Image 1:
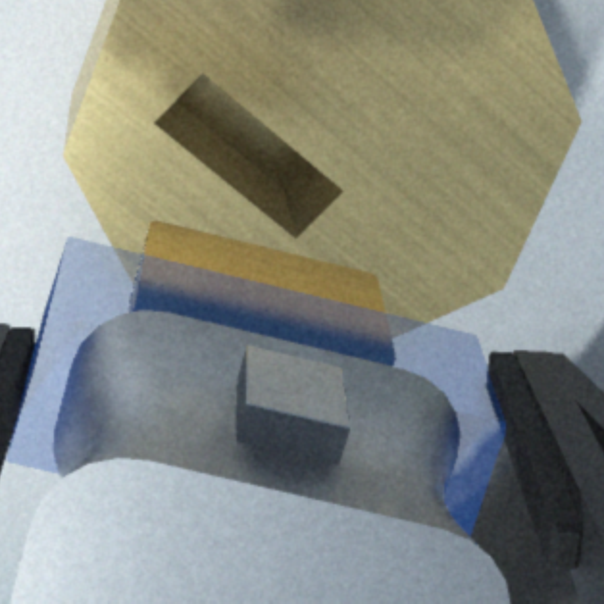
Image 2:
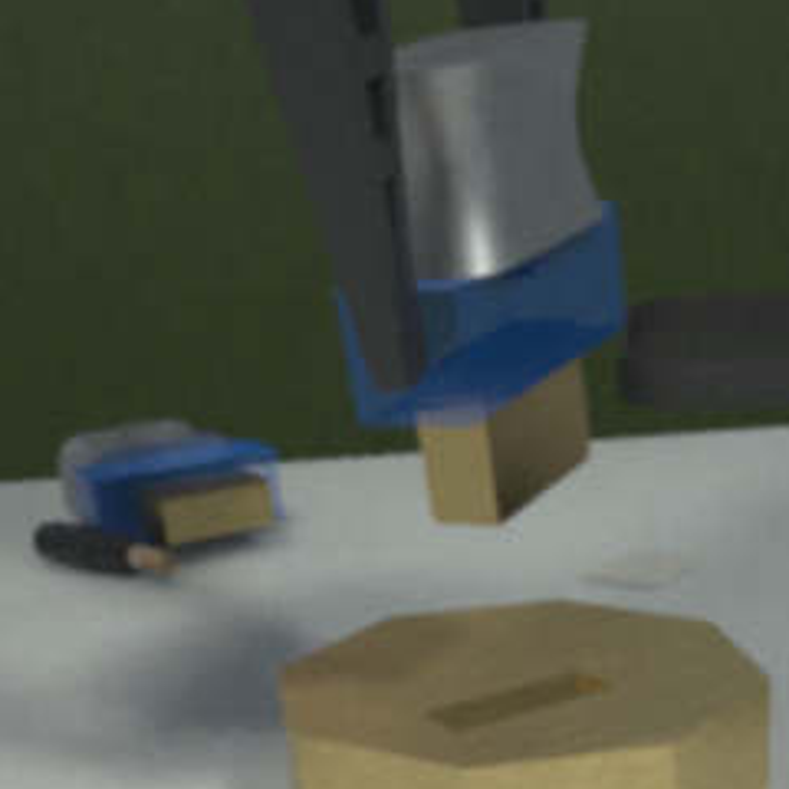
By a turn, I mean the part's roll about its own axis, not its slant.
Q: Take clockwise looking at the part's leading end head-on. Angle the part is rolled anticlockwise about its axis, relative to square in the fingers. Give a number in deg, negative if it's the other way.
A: 11

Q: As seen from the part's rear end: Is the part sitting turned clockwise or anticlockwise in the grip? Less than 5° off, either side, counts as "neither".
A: clockwise
